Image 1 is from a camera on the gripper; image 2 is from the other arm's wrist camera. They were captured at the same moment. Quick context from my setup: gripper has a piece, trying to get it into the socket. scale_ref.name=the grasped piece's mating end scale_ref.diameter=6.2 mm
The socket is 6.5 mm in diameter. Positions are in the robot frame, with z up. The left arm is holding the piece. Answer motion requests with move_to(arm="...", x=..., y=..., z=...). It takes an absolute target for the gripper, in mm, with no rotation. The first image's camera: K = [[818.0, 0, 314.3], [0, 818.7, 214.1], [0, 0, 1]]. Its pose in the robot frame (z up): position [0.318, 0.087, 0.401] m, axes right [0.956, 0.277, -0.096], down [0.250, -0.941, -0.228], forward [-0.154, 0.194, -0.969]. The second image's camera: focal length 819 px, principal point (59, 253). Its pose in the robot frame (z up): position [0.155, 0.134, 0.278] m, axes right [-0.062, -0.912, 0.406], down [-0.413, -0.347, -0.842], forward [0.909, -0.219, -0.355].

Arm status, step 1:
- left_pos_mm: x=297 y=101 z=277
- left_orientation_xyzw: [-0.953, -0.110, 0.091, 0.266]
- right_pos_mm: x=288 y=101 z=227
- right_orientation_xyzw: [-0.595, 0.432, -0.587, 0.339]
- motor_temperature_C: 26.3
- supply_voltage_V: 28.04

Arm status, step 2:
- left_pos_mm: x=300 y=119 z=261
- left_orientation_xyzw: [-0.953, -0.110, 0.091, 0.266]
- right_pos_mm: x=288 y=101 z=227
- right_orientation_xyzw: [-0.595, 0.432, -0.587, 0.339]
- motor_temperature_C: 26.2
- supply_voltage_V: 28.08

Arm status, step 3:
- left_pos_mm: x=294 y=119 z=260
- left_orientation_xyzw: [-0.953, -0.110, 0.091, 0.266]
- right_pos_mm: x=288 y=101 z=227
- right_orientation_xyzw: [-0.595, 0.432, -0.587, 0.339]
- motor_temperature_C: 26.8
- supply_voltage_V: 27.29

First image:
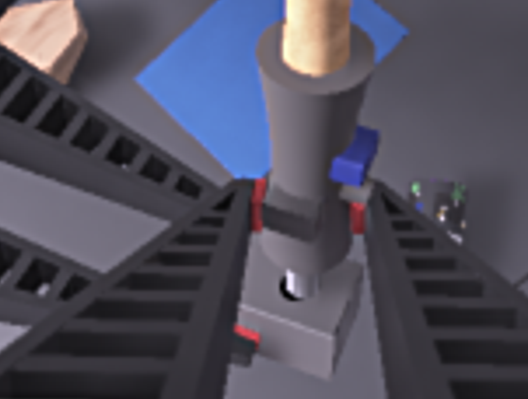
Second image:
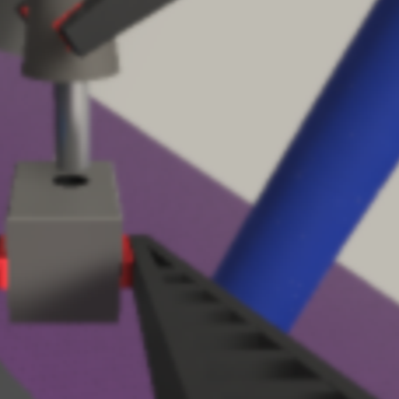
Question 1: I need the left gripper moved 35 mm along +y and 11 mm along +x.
move_to(arm="left", x=305, y=154, z=260)
